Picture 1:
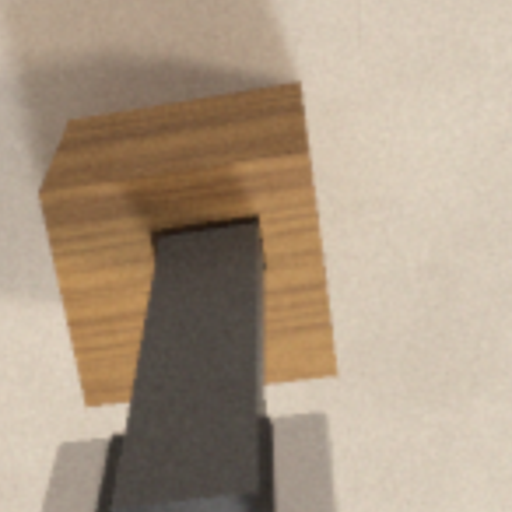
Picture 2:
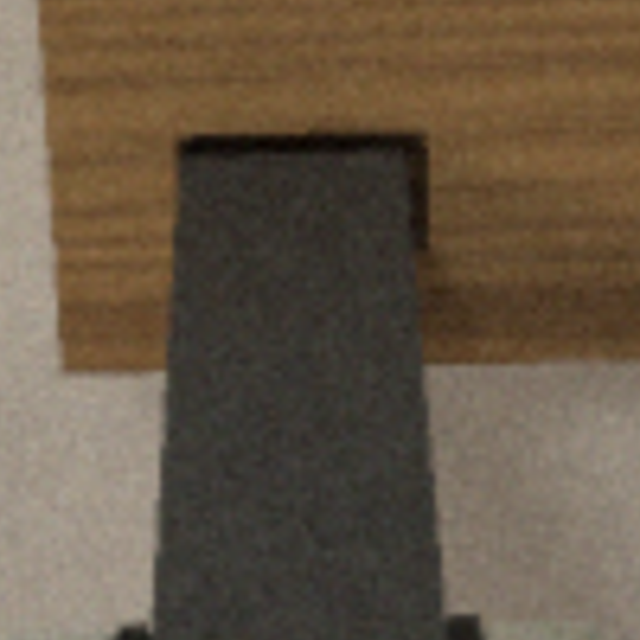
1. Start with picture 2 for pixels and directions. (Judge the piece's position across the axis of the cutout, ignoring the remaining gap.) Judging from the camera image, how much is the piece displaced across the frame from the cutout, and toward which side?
0.8 mm toward the left
